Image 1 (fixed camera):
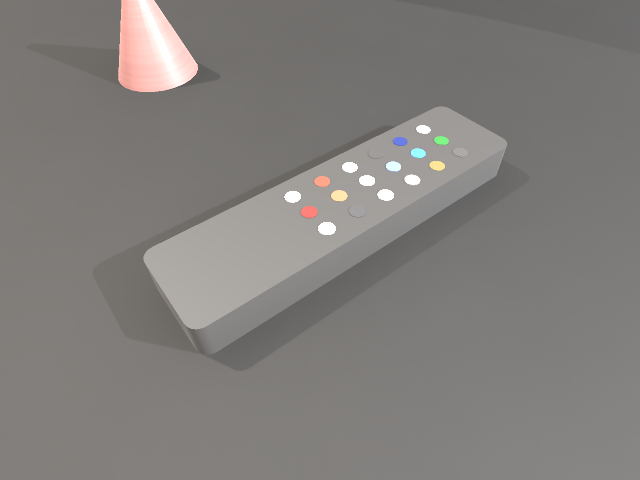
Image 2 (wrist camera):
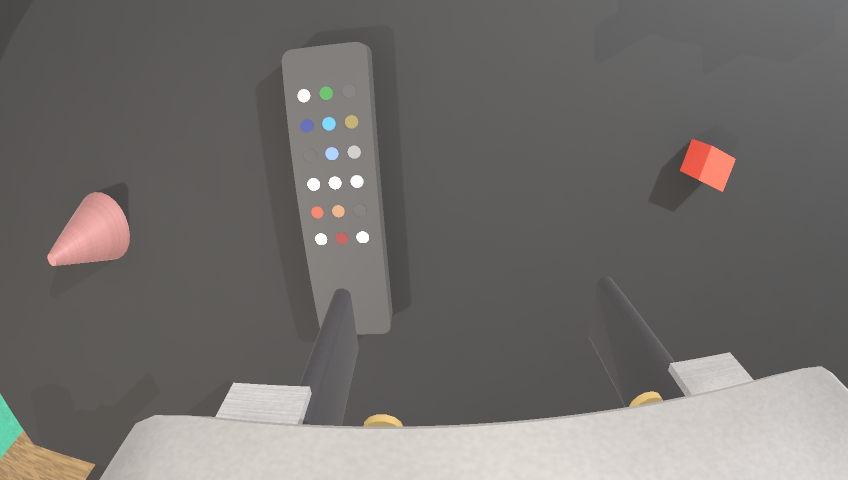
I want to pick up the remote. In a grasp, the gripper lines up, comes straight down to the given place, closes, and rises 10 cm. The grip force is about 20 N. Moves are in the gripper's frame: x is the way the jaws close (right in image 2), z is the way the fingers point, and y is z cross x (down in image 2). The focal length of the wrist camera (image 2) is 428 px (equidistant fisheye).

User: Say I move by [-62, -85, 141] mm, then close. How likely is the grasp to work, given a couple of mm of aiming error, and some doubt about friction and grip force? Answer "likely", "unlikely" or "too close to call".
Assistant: unlikely
